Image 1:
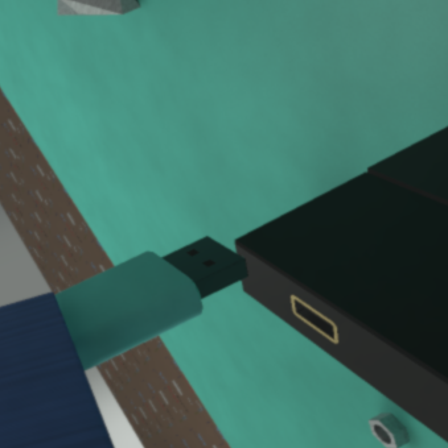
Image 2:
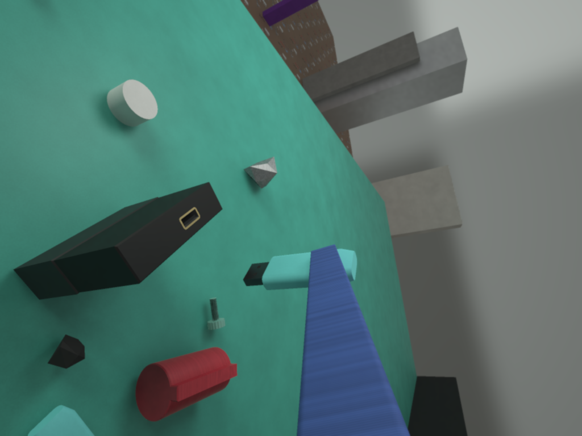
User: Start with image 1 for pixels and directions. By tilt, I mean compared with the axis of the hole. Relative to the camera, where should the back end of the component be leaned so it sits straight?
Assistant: Away from the camera

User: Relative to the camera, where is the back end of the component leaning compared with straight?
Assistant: Toward the camera

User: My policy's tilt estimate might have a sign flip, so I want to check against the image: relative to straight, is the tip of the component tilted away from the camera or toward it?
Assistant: The tip is tilted away from the camera.

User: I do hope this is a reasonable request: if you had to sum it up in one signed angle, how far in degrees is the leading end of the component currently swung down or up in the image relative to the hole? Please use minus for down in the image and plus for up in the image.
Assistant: -2°

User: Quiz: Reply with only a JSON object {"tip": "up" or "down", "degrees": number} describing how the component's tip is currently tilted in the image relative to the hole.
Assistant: {"tip": "down", "degrees": 2}

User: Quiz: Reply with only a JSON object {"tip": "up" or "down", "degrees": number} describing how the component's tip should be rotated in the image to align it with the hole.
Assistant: {"tip": "up", "degrees": 2}

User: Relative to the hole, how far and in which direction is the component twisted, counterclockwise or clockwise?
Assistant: It's twisted 4° counterclockwise.

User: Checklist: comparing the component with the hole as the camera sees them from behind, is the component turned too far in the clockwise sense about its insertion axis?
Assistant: No

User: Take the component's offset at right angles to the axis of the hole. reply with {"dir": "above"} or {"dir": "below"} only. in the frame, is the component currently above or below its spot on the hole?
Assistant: {"dir": "above"}

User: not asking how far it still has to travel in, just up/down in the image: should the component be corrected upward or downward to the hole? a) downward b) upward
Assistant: a

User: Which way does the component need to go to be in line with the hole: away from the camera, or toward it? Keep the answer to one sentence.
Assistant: It needs to go away from the camera.

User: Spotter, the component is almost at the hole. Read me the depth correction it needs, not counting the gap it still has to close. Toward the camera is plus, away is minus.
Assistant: -29.1 mm
